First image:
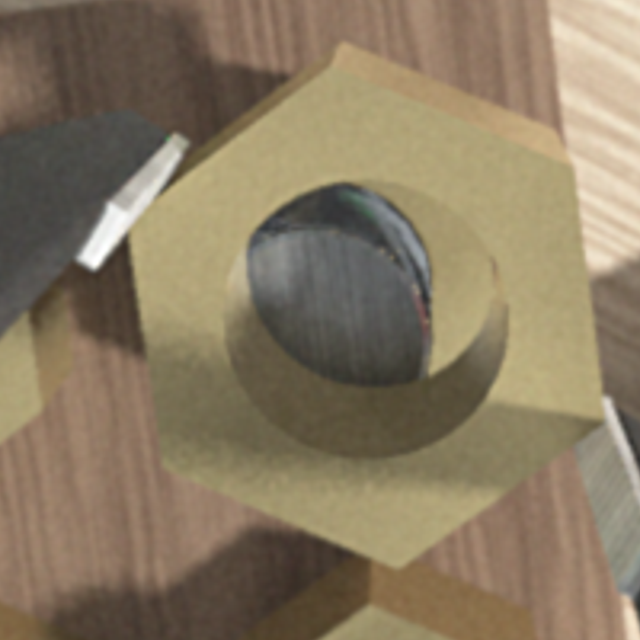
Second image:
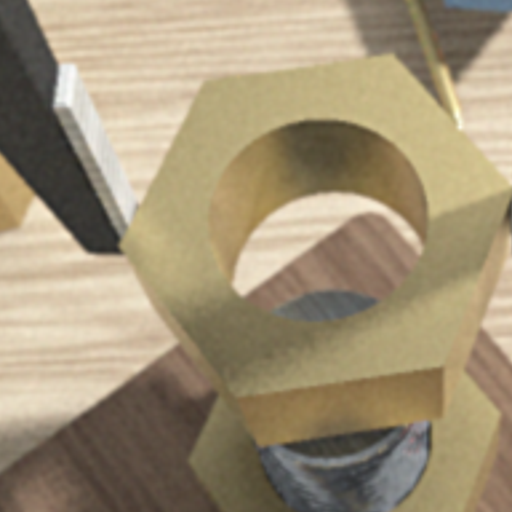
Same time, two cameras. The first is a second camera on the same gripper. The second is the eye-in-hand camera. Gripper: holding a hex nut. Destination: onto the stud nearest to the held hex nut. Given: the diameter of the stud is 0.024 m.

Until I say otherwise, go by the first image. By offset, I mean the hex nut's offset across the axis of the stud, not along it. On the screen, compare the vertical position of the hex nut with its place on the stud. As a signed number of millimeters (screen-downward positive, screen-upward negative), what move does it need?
+8.8 mm
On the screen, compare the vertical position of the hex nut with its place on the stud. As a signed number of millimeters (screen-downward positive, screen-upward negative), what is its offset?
-8.8 mm
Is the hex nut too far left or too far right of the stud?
right
